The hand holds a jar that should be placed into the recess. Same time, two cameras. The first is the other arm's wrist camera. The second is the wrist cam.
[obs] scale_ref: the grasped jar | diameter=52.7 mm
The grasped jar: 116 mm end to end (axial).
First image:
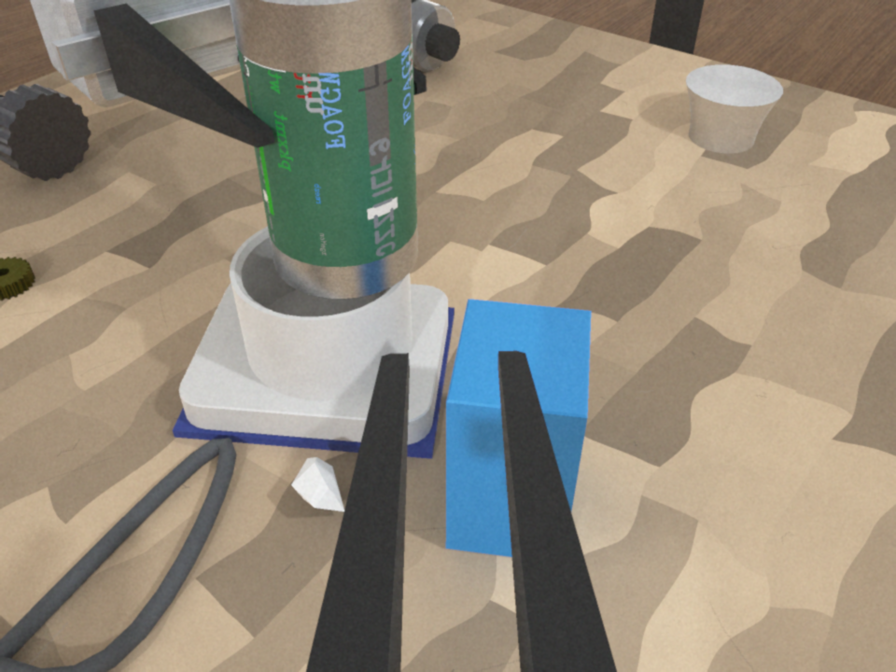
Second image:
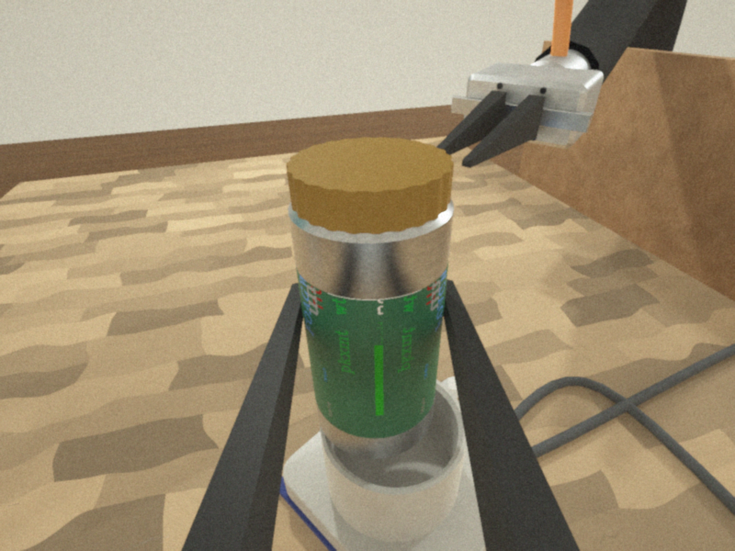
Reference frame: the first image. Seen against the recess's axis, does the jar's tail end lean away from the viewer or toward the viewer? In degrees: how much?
0.0 deg
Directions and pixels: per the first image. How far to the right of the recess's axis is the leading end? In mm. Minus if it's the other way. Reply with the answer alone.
10
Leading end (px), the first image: [346, 257]
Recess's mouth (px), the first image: [320, 262]
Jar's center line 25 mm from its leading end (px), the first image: [341, 199]
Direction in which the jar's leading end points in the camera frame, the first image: [0.00, 0.74, 0.67]
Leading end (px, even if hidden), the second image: [375, 407]
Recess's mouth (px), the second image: [393, 420]
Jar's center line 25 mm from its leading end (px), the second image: [374, 369]
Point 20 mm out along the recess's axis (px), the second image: [393, 391]
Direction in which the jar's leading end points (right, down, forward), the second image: [0.02, 0.83, 0.56]
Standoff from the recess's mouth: 2 mm
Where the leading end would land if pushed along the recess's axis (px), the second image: [375, 410]
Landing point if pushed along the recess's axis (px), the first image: [347, 261]
